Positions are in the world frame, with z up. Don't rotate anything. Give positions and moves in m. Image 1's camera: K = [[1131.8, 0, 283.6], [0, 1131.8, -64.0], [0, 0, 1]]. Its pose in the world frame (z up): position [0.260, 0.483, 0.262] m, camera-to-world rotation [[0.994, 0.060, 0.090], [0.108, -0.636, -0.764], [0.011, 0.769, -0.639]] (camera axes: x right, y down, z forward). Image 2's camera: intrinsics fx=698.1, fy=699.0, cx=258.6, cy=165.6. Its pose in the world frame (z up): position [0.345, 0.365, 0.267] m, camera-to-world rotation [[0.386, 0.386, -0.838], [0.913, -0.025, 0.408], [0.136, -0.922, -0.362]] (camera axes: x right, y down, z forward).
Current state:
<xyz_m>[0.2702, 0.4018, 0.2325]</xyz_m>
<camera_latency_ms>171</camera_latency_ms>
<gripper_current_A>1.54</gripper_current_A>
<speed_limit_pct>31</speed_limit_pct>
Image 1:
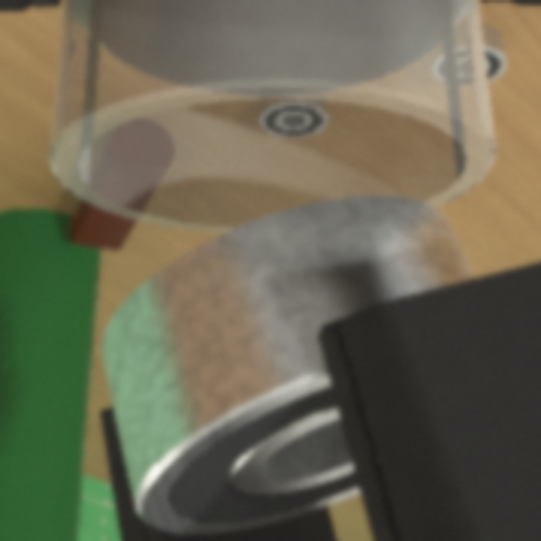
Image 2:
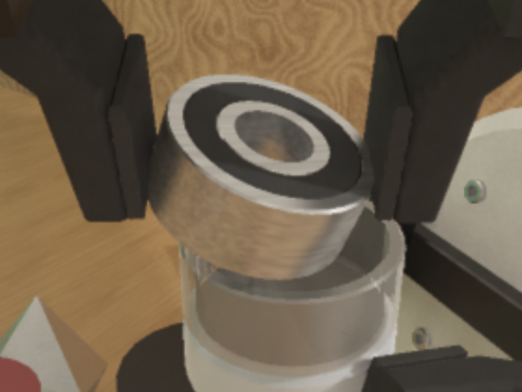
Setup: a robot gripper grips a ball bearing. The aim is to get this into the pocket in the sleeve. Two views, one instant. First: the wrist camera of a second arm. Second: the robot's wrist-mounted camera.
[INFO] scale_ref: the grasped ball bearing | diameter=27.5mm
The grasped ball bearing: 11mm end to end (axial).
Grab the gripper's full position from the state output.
[0.2702, 0.4018, 0.2325]
